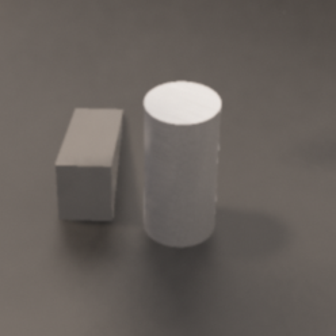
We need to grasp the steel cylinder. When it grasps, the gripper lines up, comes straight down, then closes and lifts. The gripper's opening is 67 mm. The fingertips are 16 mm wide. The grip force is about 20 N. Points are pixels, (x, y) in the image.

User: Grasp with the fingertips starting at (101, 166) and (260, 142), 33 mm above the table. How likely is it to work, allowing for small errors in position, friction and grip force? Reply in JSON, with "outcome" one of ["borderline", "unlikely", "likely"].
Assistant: {"outcome": "likely"}
